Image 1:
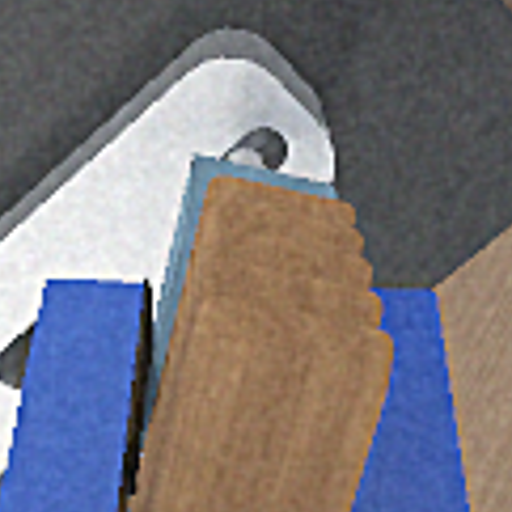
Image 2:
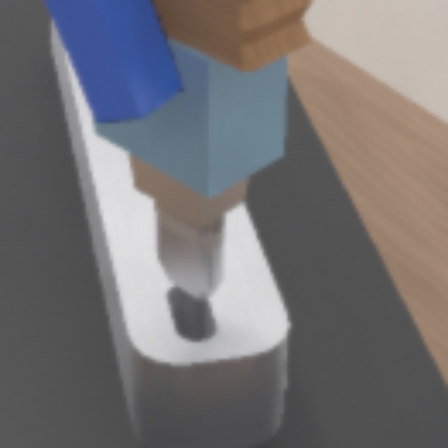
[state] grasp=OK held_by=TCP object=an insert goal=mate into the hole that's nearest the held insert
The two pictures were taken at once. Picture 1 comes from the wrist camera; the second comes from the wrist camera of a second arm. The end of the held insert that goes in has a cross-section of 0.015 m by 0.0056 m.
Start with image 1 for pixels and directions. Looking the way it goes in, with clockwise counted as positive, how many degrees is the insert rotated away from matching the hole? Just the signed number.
-34
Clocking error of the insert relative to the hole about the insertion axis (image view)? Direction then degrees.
CCW 34 deg
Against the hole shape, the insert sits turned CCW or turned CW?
CCW
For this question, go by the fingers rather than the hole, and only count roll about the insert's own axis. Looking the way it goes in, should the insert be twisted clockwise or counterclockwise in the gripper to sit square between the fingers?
It should be twisted counterclockwise in the gripper.
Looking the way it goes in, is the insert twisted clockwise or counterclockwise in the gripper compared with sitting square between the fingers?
It's twisted clockwise in the gripper.
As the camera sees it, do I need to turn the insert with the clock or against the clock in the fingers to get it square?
against
